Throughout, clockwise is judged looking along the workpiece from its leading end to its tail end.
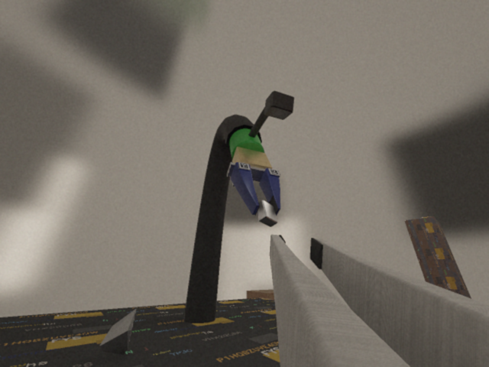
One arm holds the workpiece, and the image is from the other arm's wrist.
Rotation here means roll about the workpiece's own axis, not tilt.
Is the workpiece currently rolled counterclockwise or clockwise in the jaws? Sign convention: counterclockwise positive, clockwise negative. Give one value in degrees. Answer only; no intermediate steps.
-25
